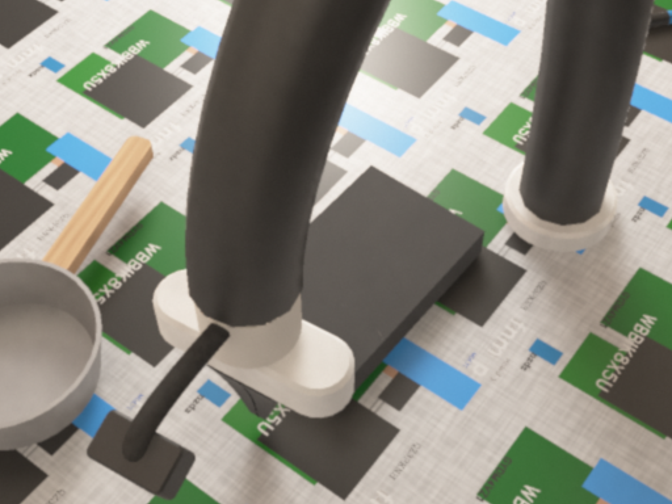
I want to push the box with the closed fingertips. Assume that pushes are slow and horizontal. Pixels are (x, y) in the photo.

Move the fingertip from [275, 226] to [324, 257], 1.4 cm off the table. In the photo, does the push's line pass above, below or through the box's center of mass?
Through it

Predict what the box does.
It slides along with almost no turn.
